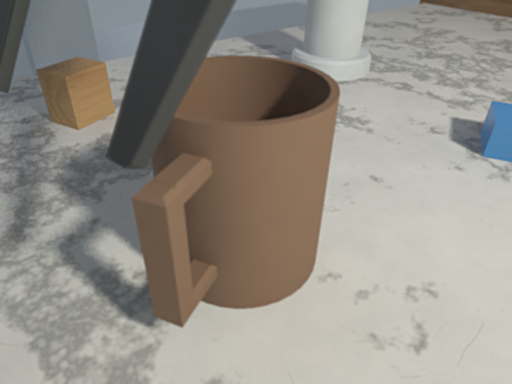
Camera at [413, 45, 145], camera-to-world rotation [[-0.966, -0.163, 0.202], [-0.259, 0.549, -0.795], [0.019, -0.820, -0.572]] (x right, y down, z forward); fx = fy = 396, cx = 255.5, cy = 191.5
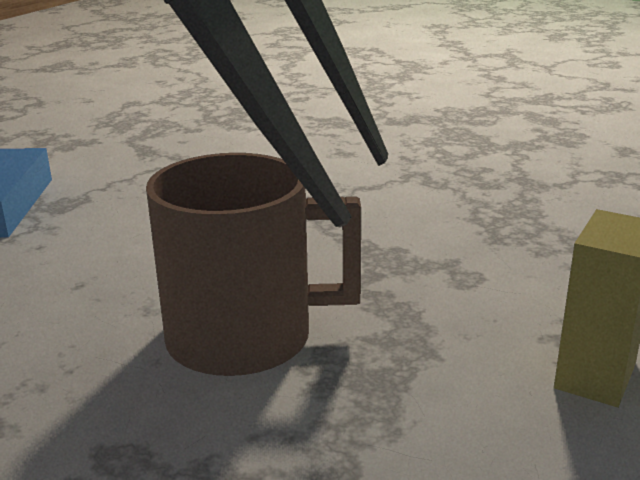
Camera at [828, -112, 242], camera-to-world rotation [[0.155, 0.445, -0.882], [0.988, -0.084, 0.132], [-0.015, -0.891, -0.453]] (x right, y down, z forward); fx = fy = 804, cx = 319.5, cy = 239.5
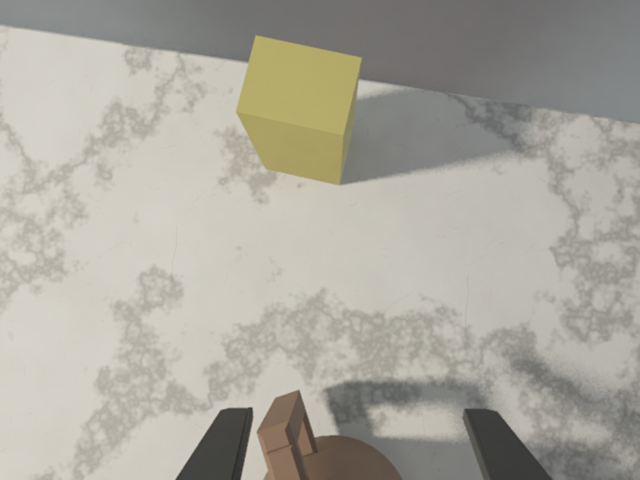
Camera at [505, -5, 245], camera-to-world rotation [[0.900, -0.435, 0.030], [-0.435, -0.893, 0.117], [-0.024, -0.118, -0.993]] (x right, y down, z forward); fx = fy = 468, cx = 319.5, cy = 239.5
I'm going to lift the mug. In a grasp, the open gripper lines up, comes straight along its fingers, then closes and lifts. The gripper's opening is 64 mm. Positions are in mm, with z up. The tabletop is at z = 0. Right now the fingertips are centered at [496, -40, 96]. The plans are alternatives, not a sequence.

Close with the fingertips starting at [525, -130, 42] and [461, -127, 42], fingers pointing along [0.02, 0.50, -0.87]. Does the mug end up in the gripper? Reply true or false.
false

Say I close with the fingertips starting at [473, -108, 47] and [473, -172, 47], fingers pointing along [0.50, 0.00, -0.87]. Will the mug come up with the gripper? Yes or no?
Yes

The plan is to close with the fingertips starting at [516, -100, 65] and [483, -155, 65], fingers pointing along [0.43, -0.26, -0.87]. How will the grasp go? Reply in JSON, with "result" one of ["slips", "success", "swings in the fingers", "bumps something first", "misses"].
{"result": "slips"}
